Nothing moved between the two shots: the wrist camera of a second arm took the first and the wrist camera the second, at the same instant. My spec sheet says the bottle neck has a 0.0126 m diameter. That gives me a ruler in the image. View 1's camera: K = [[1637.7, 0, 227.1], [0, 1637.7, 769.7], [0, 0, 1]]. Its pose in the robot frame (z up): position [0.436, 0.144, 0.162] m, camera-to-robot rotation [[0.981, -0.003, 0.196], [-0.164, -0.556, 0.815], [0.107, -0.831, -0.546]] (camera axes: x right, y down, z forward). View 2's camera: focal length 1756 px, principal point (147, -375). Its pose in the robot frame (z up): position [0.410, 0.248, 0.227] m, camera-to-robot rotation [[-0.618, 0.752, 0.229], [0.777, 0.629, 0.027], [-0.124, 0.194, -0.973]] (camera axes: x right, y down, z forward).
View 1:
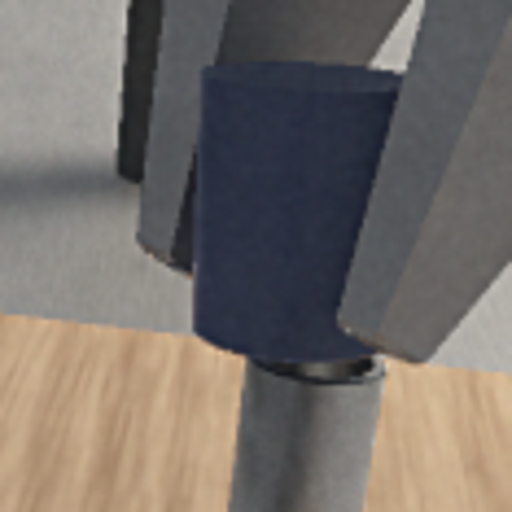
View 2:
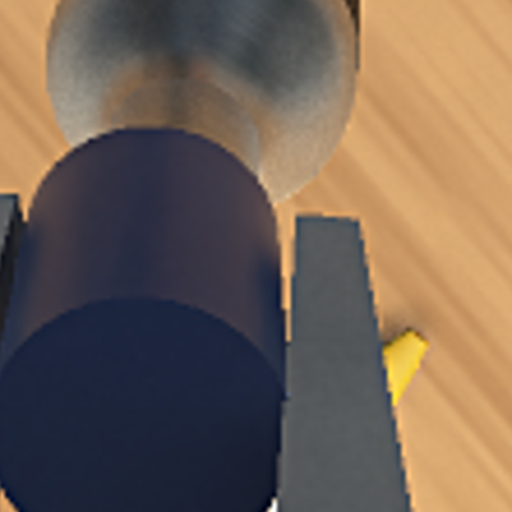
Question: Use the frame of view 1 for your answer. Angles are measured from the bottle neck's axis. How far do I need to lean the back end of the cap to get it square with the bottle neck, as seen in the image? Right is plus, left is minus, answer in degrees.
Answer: 4°
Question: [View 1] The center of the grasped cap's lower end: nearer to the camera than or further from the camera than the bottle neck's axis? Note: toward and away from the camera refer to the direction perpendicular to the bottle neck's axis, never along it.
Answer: Nearer
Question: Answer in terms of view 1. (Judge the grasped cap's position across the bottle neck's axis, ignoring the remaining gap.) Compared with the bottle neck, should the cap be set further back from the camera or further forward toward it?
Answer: Further back
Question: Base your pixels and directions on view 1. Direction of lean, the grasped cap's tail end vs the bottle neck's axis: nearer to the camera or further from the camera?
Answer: Further
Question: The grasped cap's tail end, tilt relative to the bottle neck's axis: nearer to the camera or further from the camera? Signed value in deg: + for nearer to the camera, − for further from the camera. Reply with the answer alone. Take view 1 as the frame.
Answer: -3
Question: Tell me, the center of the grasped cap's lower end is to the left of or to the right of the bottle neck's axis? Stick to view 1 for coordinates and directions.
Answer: Left
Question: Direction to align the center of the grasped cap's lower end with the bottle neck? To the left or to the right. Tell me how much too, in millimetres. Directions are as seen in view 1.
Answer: 2.2 mm right
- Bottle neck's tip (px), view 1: (317, 356)
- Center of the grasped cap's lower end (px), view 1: (294, 334)
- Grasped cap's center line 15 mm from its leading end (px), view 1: (306, 150)
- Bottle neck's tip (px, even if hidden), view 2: (156, 269)
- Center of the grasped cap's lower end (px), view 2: (151, 242)
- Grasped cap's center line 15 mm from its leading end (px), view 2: (143, 375)
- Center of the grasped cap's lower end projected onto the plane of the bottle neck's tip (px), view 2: (156, 221)
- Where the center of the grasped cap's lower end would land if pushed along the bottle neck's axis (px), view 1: (290, 364)
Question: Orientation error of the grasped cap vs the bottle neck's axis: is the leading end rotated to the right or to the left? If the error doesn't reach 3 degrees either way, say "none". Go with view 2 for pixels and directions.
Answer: Left
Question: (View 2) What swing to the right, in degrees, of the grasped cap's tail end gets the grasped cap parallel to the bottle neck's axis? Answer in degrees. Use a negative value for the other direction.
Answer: -5
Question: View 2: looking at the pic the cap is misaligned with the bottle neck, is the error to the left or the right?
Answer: to the left
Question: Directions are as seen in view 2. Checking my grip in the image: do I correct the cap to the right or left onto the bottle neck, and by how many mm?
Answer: Right, 0.8 mm
